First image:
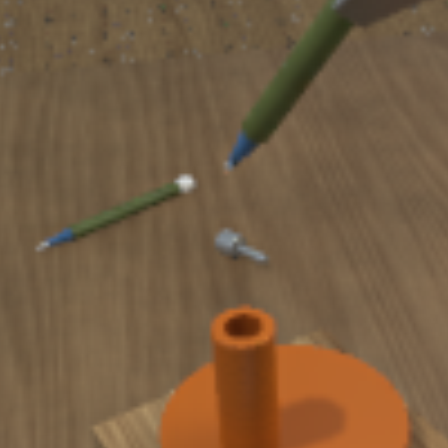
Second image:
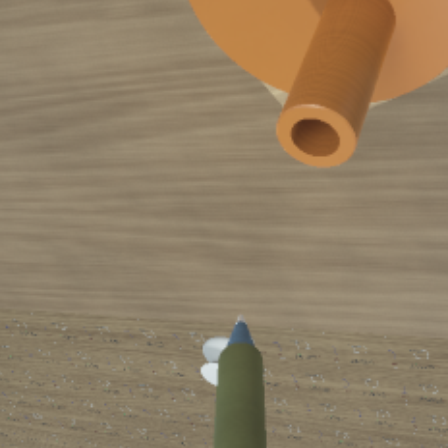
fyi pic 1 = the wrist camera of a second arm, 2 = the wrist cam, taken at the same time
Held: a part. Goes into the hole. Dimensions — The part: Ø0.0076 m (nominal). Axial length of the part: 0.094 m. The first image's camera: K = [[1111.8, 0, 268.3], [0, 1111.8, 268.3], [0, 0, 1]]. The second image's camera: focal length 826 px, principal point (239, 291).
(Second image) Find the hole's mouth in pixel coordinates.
(315, 138)
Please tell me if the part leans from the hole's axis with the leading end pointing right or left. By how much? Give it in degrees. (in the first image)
26 degrees left
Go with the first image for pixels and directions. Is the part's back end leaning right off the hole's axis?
Yes
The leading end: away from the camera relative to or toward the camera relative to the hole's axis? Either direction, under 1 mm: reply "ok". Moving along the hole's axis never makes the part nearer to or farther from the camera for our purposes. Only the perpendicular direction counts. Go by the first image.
Away
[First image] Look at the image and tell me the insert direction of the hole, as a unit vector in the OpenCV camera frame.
[0.04, 0.82, 0.58]
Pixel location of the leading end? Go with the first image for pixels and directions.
(225, 172)
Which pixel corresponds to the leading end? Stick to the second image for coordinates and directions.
(240, 315)
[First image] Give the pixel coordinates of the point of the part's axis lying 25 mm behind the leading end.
(267, 113)
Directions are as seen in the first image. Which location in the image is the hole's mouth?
(243, 326)
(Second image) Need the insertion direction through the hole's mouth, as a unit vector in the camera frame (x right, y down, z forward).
[0.30, -0.78, 0.55]
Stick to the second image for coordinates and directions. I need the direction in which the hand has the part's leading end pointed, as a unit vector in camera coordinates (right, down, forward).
[0.00, -0.40, 0.91]
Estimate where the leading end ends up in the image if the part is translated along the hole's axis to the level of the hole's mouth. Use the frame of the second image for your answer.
(305, 144)
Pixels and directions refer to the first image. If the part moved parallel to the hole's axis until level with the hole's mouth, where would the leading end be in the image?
(235, 321)
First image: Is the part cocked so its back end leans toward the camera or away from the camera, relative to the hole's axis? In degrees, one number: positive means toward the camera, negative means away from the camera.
24
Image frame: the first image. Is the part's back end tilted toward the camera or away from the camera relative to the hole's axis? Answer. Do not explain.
Toward
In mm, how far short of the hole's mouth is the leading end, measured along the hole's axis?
47.6 mm
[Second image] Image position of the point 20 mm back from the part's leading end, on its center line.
(240, 367)
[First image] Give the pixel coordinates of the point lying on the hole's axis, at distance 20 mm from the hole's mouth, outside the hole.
(239, 267)
